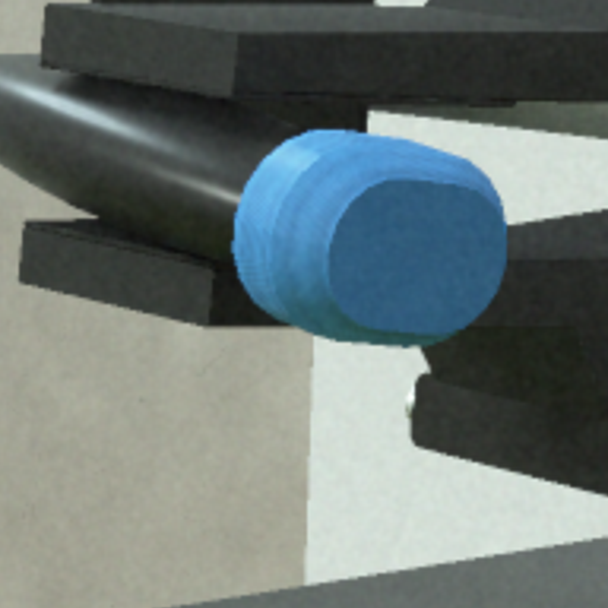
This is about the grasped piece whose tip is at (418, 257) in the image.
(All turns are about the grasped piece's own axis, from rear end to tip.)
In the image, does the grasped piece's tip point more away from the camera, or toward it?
toward
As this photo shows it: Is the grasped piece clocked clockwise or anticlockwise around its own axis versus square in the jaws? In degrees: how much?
3.8° clockwise
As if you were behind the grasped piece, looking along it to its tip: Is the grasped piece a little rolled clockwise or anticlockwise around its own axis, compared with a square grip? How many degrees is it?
3.8° anticlockwise
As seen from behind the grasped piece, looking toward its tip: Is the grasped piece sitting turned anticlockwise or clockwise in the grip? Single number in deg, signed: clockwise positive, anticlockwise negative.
-3.8
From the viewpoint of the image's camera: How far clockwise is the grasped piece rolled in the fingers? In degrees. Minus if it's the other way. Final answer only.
+3.8
